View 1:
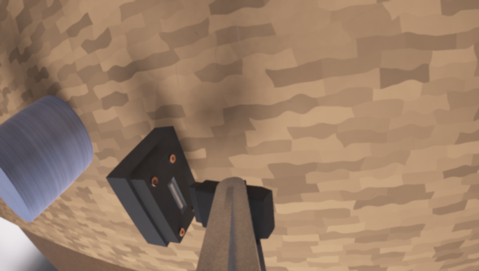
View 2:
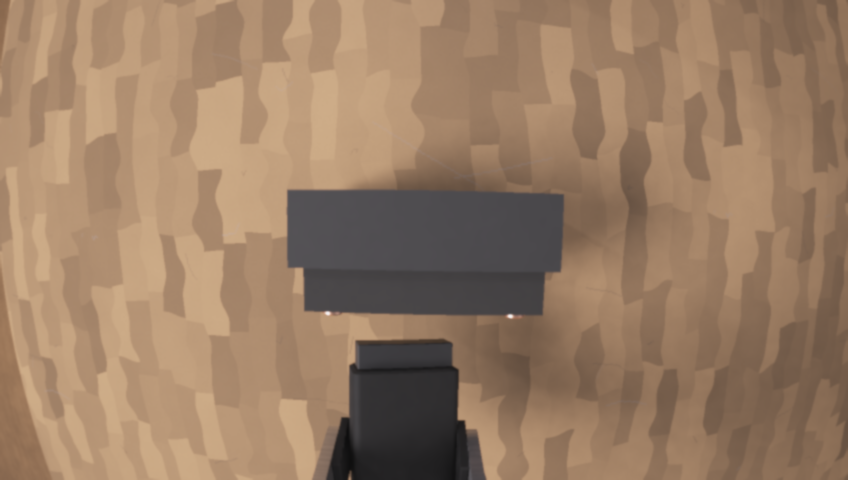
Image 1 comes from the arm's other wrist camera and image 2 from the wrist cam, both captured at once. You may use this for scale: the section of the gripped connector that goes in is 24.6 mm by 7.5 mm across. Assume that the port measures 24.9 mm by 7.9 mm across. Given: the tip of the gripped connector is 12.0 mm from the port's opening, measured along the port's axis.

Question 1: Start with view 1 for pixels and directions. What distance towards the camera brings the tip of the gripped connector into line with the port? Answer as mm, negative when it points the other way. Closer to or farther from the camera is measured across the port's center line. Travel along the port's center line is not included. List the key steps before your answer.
View 1: tip at (195, 202), port at (177, 196)
View 2: tip at (403, 341), port at (416, 296)
Let g be the gap along the axis, d the offset away from view 1's camera, and s the offset downward in view 1
s ≈ 3.0 mm
In view 1 it looks 10.9 mm out along the axis: 0.83 g + 0.56 d - 0.01 s = 10.9
In view 2 it looks 11.9 mm out along the axis: 0.98 g - 0.15 d + 0.15 s = 11.9
Solving: g = 12.0 mm, d = 1.8 mm
Final answer: 1.8
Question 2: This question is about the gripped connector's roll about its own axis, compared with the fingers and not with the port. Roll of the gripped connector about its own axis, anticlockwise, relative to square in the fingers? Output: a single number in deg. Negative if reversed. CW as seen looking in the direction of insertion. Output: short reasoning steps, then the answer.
Across its tip, its midline runs from (191, 184) to (199, 218)
Square in the fingers, that would run from (188, 186) to (202, 215)
So it's rolled about 15° clockwise
Final answer: -15
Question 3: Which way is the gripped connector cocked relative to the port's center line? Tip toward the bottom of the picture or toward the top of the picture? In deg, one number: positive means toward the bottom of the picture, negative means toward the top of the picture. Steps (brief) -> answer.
Tip at (195, 202)
30 mm back along its center line: (239, 210)
If it were straight, that would be at (242, 204)
The difference has a component of 6.0 px toward the bottom of the picture
At about 1.78 px/mm, that's 6.0 / 1.78 = 3.4 mm
Its tail end leans asin(3.4 / 30) = 7° that way, so its tip points toward the top of the picture
Final answer: -7
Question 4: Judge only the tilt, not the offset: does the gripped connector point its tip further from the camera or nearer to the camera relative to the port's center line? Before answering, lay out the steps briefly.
If it were straight, the gripped connector would be seen about 60° from end-on
It's seen about 54° from end-on
Its tail end leans 60 - 54 = 6° nearer to the camera, so its tip points further from the camera
Final answer: further
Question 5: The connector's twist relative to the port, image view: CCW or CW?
CW
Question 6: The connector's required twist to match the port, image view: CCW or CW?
CCW
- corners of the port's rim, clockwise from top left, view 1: (173, 176), (187, 206), (182, 214), (167, 185)
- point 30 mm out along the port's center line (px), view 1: (221, 198)
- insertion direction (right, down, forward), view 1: [-0.94, 0.06, 0.35]
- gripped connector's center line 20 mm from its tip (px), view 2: (402, 414)
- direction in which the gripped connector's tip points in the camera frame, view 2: [0.01, -1.00, 0.07]
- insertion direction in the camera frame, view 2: [0.02, -1.00, -0.10]
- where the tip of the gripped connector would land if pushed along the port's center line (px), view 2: (403, 296)
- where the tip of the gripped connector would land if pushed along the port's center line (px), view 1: (179, 201)
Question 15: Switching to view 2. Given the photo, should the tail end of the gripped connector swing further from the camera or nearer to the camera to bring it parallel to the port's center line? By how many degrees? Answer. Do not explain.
9 deg further
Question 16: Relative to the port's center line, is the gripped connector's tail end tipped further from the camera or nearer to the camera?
nearer
